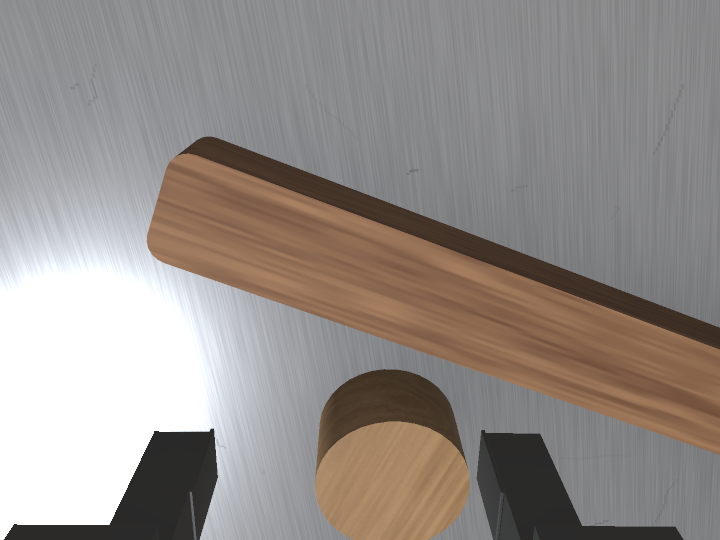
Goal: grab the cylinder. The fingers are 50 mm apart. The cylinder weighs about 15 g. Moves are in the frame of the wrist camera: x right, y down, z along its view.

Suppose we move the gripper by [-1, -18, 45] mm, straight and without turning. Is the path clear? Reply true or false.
false

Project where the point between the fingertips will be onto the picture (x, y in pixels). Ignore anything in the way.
[349, 336]

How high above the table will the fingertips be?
-3 mm
